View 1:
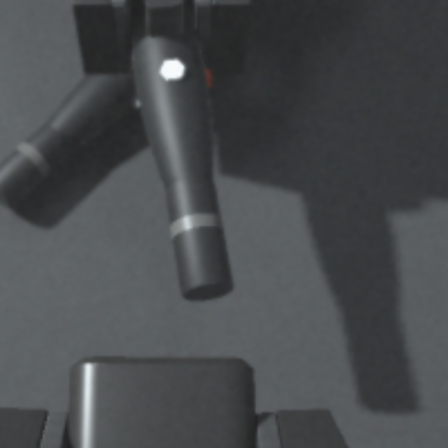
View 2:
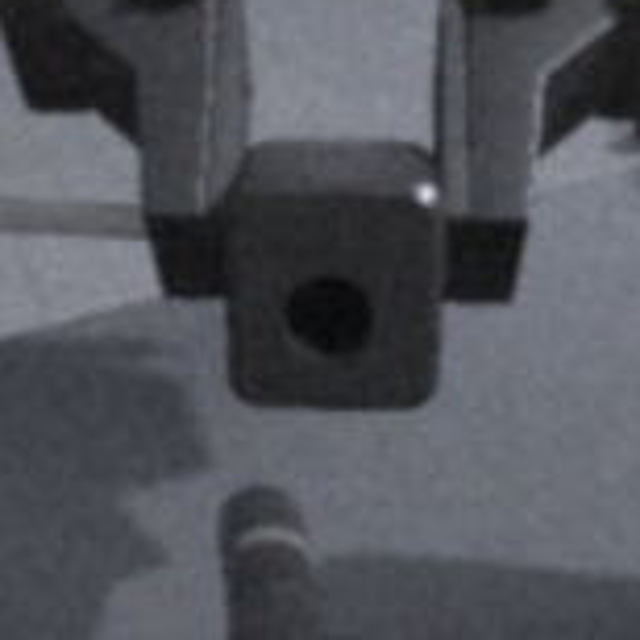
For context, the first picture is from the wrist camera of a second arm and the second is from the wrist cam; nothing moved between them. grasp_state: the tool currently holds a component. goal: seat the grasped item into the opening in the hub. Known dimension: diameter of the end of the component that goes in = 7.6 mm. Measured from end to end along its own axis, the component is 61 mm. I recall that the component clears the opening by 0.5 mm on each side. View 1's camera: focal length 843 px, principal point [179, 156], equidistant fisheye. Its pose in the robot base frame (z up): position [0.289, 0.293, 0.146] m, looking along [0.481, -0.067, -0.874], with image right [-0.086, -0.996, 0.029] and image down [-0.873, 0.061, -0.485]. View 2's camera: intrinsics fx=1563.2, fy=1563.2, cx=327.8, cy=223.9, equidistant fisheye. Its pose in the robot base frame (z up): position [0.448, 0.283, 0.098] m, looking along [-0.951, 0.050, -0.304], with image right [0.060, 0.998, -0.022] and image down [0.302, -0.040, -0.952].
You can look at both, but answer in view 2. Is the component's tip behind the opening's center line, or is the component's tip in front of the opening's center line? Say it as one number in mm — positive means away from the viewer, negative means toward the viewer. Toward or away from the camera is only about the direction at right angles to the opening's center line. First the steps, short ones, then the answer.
View 2: leading end at [259, 521], opening at [327, 319]
View 1: leading end at [208, 292], opening at [167, 379]
Let g be the gap along the axis, d the offset away from view 2's camera, and s the offset to the right in view 2
s ≈ -4.0 mm
In view 2 it looks 17.9 mm out along the axis: 0.33 g + 0.94 d + 0.04 s = 17.9
In view 1 it looks 12.3 mm out along the axis: 0.98 g - 0.2 d - 0.03 s = 12.3
Solving: g = 15.3 mm, d = 13.9 mm
Answer: +13.9
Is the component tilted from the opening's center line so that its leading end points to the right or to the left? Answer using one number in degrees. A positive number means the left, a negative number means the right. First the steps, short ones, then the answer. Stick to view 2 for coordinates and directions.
Leading end at [259, 521]
10 mm back along its center line: [269, 577]
If it were straight, that would be at [250, 576]
The difference has a component of 18.5 px to the right
At about 12.4 px/mm, that's 18.5 / 12.4 = 1.5 mm
Its tail end leans asin(1.5 / 10) = 9° that way, so its leading end points to the left
Answer: +9
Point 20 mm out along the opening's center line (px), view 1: [168, 227]
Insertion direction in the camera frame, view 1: [0.00, 0.89, -0.45]
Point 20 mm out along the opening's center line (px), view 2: [321, 401]
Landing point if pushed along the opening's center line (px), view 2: [269, 449]
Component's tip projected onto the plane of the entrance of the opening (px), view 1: [209, 399]
